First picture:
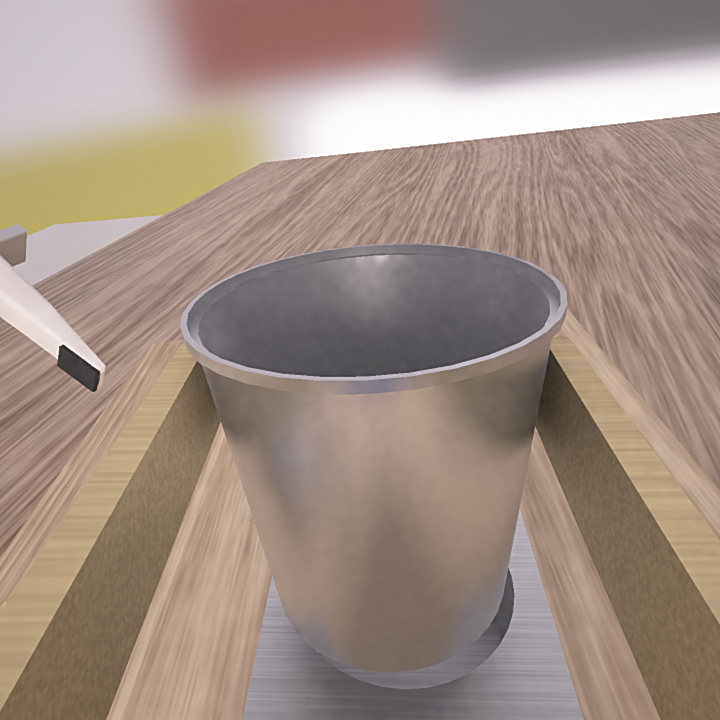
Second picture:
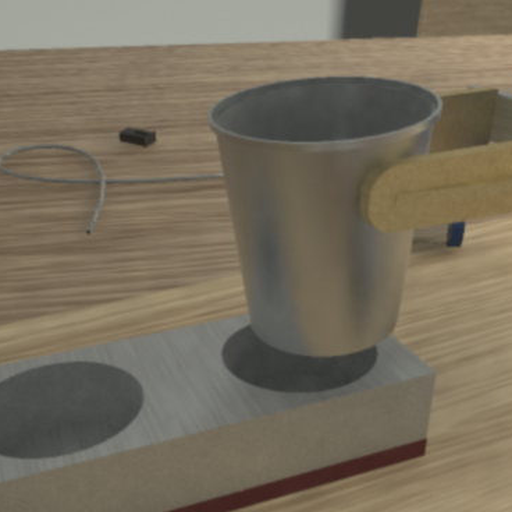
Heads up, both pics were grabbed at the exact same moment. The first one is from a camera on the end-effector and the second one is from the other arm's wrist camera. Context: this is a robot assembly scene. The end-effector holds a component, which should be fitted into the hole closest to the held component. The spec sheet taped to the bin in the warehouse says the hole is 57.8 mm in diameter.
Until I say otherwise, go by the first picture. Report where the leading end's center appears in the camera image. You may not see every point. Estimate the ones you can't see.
(389, 565)
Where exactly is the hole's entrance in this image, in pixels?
(400, 576)
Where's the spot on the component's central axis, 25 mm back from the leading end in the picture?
(383, 481)
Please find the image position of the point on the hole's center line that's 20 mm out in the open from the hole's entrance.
(401, 521)
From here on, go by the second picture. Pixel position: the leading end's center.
(323, 315)
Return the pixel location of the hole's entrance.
(299, 350)
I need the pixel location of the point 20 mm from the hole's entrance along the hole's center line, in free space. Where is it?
(299, 300)
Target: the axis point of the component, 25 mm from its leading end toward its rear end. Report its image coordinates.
(323, 248)
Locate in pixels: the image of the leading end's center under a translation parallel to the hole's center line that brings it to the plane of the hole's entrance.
(322, 349)
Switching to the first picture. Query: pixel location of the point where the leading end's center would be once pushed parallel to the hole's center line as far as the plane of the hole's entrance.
(389, 603)
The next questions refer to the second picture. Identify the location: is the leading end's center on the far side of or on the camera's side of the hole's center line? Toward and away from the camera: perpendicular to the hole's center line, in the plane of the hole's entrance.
Far side
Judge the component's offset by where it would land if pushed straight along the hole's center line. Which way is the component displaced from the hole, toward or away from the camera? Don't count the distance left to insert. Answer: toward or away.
away
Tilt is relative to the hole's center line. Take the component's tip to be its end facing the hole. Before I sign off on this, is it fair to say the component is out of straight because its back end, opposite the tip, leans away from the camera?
No
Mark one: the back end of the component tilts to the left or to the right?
left
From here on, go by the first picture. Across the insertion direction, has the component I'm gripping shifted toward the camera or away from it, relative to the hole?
It has shifted toward the camera.
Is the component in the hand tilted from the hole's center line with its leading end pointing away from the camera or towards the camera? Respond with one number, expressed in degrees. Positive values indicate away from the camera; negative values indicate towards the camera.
-3.2
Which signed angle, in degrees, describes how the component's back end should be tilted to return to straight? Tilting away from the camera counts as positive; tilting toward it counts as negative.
-3.2°
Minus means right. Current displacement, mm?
2.8 mm
